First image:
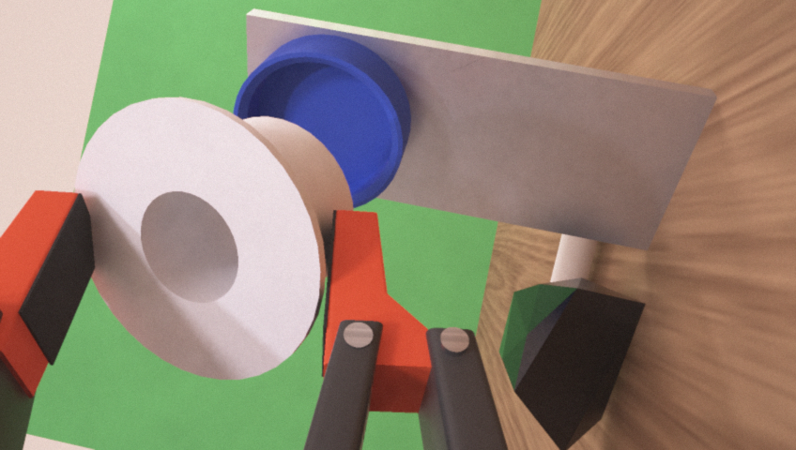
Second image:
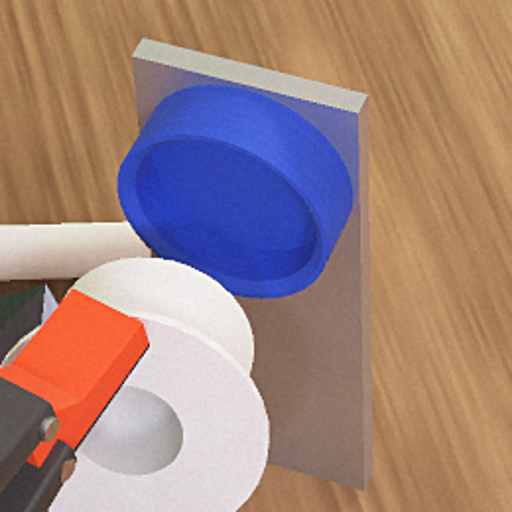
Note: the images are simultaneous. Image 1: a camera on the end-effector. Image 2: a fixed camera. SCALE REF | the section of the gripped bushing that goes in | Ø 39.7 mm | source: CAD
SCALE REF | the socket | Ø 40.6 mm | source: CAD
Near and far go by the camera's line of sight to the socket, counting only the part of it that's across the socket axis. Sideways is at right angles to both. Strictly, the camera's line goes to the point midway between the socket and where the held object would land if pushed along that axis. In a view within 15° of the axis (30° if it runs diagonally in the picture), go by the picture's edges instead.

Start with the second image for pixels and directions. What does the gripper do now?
Tilt the gripped bushing's back end 7 degrees left and 17 degrees farther from the camera, pivoting on its leading end. Then guide it straight in.
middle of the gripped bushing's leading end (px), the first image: (272, 206)
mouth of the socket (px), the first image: (316, 138)
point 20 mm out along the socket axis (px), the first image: (293, 174)
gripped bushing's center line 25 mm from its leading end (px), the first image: (200, 242)
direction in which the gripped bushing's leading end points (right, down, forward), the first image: [0.35, -0.30, 0.89]
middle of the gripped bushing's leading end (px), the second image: (154, 340)
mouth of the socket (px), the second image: (221, 218)
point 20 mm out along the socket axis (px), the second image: (183, 287)
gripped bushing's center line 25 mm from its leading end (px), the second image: (130, 419)
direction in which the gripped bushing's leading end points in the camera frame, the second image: [0.12, -0.49, 0.86]
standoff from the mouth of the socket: 3.47 cm
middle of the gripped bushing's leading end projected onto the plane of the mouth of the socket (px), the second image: (221, 217)
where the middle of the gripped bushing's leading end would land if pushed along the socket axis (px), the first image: (316, 138)
